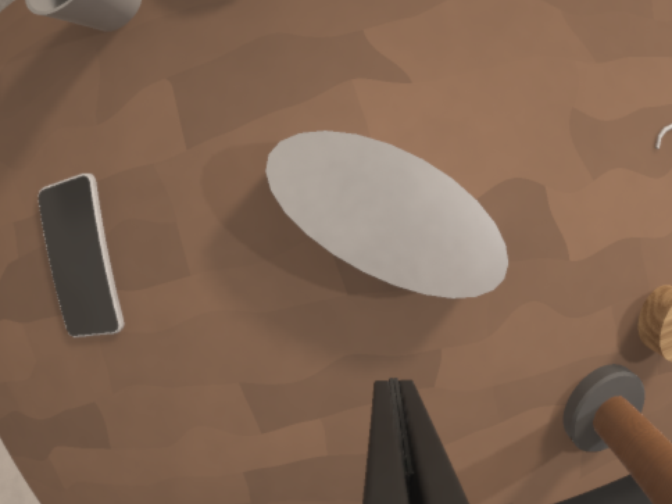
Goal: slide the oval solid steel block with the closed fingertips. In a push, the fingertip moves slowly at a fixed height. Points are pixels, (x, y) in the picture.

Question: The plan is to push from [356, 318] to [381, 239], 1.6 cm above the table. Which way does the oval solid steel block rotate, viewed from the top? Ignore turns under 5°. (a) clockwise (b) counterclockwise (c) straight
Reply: c
